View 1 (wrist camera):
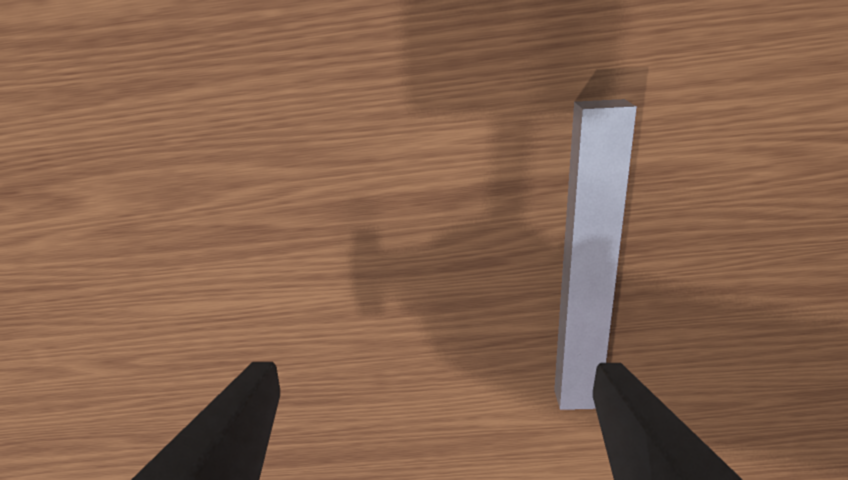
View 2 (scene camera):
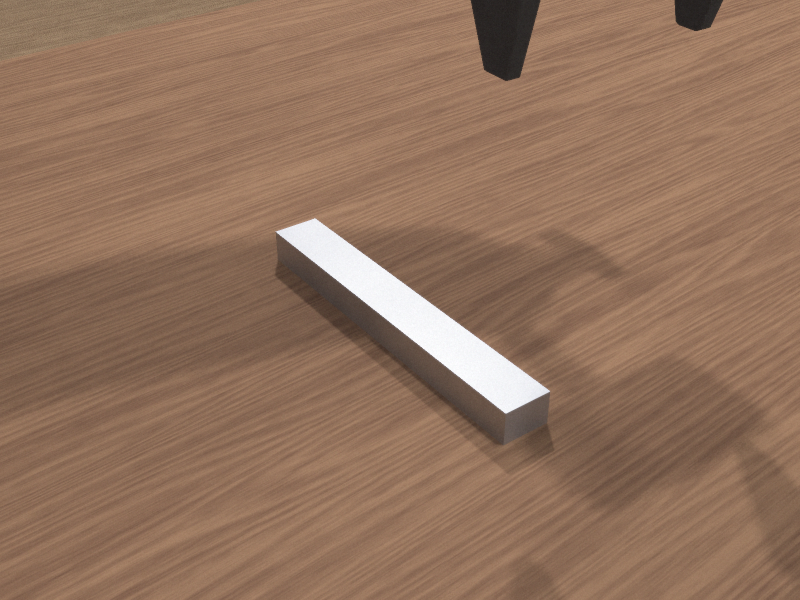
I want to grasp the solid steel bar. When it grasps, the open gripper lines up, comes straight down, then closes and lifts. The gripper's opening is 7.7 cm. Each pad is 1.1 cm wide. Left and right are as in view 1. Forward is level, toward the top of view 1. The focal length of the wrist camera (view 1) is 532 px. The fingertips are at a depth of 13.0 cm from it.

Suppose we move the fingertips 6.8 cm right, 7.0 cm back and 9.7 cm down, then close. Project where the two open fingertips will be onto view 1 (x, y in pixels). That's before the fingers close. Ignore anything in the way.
(496, 356) and (663, 356)

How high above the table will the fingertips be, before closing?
0.3 cm

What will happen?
It's held firmly, and lifts cleanly.

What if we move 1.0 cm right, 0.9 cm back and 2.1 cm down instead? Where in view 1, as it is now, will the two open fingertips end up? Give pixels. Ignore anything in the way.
(336, 355) and (605, 355)

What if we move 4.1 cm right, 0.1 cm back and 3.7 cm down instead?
(442, 301) and (695, 301)

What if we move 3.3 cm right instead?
(411, 379) and (730, 380)

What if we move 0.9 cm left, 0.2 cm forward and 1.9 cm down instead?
(262, 325) and (543, 326)
